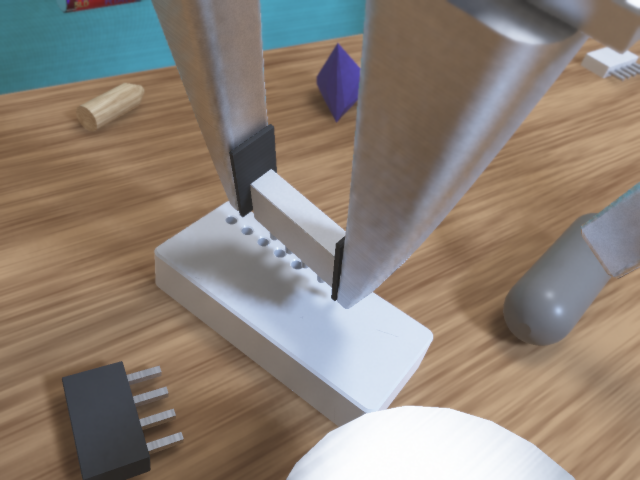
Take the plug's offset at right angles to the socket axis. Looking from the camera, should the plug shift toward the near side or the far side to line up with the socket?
Far side
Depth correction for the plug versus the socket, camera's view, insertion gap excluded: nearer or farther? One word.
farther
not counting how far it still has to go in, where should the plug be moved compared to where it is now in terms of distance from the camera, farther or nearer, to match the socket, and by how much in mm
farther, 13.2 mm
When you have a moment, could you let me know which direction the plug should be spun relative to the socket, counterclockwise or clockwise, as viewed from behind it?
Counterclockwise
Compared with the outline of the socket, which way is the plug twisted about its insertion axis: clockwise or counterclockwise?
It's twisted clockwise.
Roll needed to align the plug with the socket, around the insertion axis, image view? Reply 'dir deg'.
ccw 7
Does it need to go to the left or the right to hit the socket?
left
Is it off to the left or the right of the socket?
right
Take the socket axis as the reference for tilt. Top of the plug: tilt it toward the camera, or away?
Away
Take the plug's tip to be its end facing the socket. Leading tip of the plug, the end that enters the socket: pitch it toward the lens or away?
Toward the lens
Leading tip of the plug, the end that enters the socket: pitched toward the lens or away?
Away
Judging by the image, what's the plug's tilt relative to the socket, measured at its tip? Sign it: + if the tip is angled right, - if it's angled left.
7°
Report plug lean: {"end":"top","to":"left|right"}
{"end":"top","to":"left"}
